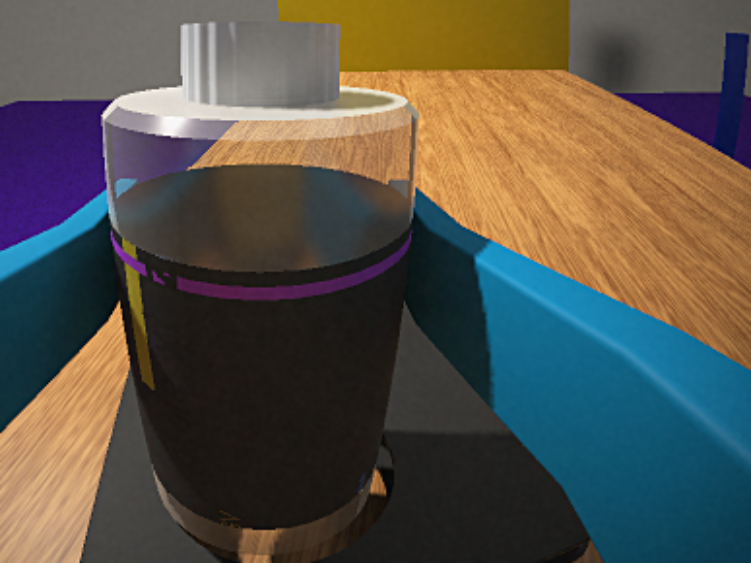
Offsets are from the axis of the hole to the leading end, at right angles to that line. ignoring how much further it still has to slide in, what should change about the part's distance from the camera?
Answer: make it farther
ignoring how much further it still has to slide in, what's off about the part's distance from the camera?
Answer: it's too close
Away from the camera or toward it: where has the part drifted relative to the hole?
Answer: Toward it
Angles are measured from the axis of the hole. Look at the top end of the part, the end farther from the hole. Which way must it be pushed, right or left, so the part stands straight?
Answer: Left
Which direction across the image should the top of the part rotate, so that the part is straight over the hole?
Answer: Left
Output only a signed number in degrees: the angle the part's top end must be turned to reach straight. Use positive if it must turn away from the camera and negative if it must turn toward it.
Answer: -5
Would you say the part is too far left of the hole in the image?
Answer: Yes
